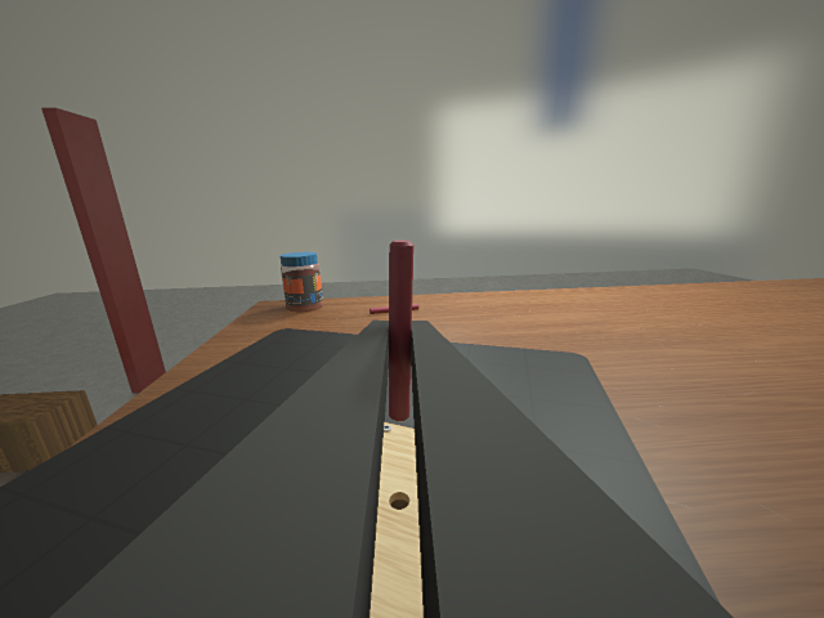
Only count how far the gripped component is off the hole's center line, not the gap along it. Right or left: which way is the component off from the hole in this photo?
It's off to the right.

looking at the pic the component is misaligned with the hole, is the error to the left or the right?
to the right

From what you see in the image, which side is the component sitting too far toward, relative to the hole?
The right

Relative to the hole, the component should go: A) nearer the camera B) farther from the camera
A

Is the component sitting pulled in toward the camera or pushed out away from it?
Pushed out away from the camera, 1.9 mm.

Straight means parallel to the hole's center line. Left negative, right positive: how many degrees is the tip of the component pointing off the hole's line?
-2°

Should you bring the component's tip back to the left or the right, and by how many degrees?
The right, 2°
